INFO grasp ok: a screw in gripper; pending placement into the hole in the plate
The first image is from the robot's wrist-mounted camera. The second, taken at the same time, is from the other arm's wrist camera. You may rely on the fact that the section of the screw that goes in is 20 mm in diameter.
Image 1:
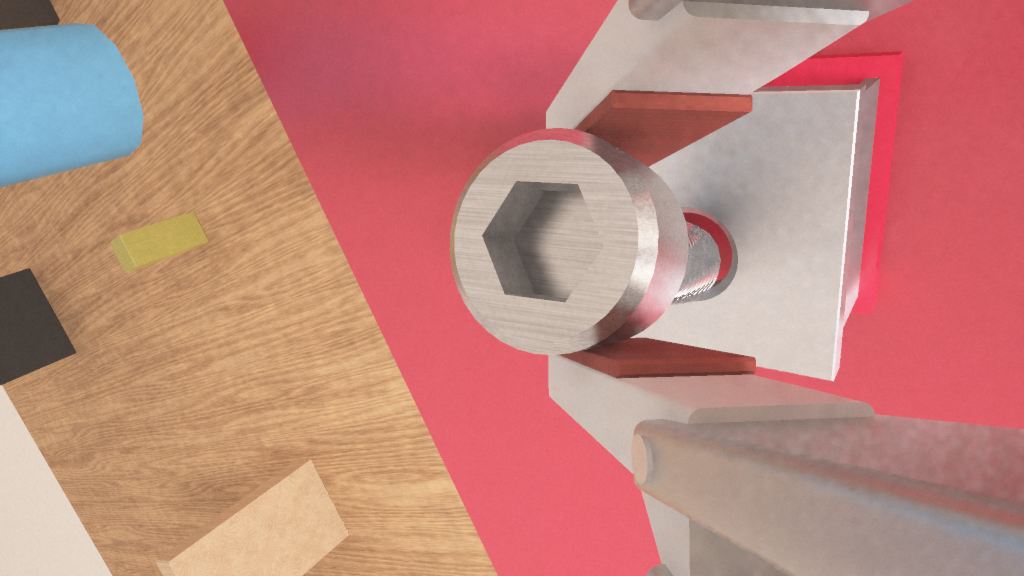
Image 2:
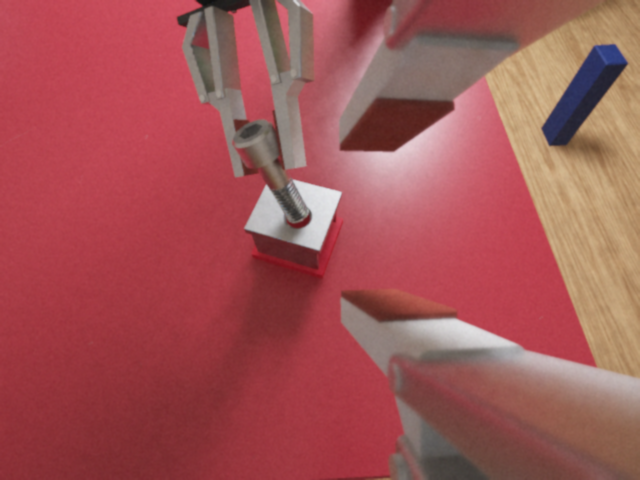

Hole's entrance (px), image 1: [687, 255]
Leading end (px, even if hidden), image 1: [679, 263]
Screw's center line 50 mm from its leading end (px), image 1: [615, 252]
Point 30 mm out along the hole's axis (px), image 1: [636, 302]
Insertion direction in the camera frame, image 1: [0.55, -0.37, 0.75]
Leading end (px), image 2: [298, 214]
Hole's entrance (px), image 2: [298, 216]
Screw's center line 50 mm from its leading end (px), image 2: [271, 168]
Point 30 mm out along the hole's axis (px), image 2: [294, 195]
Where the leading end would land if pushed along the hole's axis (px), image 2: [298, 217]
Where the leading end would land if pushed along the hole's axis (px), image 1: [685, 257]

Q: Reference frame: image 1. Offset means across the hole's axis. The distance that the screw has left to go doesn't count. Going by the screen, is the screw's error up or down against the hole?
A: The error is down on the screen.

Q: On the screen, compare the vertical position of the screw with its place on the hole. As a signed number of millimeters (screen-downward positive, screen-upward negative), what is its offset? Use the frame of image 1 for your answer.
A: +0.8 mm

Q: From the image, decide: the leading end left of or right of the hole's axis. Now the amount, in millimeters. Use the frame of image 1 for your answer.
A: Left, 0.4 mm

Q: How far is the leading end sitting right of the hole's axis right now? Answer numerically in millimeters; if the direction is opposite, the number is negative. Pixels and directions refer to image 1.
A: -0.4

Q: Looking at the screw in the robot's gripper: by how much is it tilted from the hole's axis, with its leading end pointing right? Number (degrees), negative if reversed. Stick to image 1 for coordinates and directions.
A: -4

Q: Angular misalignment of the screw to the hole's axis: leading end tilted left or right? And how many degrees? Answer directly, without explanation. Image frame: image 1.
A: Left, 4°

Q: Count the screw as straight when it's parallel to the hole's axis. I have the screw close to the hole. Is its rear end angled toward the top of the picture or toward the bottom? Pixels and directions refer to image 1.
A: Top

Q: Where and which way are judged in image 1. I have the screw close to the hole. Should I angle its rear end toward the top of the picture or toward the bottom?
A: Bottom
